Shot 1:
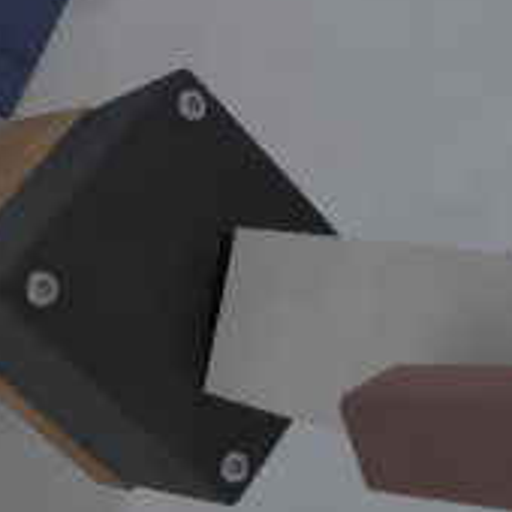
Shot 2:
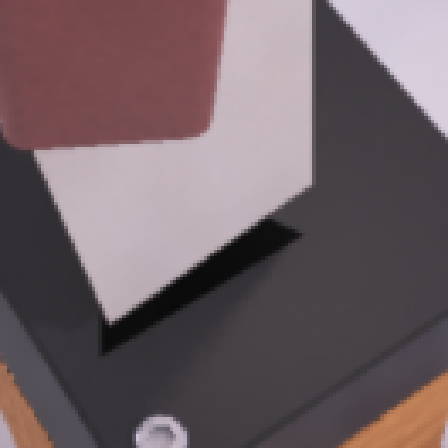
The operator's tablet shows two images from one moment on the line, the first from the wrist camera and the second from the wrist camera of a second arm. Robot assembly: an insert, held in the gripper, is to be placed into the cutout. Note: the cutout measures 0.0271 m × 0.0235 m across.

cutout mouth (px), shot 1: (249, 317)
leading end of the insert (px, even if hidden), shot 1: (253, 316)
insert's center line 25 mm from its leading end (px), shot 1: (354, 336)
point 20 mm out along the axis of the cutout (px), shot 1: (321, 312)
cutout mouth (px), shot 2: (168, 239)
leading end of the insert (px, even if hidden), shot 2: (174, 206)
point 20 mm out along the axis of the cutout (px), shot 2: (176, 146)
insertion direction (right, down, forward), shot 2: [-0.09, 0.49, 0.87]
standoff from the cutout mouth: 4 mm
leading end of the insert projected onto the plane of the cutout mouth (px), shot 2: (172, 224)
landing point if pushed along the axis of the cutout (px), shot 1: (240, 317)

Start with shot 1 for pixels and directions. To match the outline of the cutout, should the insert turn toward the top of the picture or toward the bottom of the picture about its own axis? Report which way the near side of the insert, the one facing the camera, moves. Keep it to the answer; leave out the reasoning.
up

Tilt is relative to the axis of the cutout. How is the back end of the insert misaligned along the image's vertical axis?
Tilted down

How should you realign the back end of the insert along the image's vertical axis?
Tilt it up

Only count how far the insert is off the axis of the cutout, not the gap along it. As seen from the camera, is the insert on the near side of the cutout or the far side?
near

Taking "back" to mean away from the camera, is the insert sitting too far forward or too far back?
too far forward

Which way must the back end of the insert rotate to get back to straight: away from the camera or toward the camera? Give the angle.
Toward the camera, 2°

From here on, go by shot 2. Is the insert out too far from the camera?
Yes

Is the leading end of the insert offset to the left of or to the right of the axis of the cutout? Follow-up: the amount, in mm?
0 mm
